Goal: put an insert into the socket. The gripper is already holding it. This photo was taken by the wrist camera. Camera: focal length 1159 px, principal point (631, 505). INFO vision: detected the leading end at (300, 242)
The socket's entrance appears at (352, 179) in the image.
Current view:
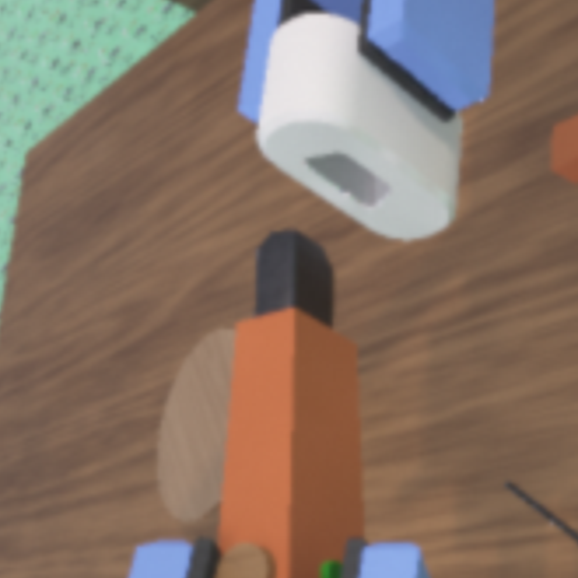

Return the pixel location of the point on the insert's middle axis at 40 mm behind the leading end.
(294, 553)
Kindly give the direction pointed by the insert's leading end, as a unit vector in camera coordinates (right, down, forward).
[-0.06, -0.96, 0.27]
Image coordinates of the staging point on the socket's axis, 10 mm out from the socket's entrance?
(345, 242)
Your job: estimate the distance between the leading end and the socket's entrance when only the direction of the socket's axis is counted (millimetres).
14.1 mm
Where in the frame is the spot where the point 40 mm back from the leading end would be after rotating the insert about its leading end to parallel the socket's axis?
(262, 545)
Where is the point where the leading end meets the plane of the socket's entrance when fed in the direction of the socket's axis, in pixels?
(311, 149)
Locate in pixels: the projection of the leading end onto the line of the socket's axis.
(342, 269)
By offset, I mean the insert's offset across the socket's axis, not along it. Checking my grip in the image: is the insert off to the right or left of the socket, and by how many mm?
Left, 5.5 mm
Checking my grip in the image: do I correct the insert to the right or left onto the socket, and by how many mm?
Right, 5.5 mm
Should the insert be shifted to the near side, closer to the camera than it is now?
No
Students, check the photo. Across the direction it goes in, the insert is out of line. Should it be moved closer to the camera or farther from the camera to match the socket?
Farther
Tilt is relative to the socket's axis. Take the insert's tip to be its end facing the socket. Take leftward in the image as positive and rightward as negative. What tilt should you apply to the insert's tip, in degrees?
-5°
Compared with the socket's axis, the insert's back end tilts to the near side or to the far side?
far side
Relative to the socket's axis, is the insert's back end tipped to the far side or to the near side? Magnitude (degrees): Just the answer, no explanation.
far side, 4°
